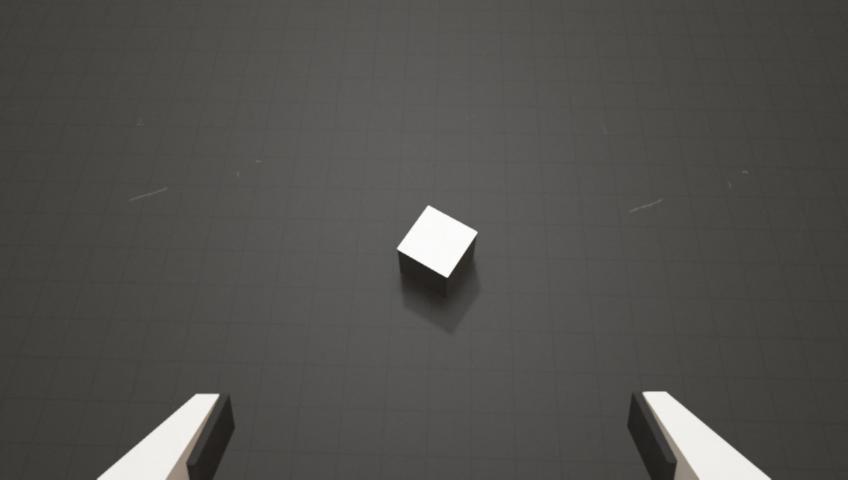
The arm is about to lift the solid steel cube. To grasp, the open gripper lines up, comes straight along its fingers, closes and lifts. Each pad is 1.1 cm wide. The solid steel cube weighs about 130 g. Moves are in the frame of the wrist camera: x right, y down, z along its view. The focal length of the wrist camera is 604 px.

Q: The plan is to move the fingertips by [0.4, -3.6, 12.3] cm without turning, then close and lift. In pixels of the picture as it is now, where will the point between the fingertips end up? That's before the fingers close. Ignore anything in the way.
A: [437, 258]

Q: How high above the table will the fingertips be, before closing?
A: 1.2 cm

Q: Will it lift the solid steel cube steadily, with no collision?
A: Yes.

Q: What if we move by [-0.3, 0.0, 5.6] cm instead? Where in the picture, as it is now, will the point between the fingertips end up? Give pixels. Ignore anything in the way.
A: [419, 365]

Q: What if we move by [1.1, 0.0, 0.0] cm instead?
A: [471, 409]
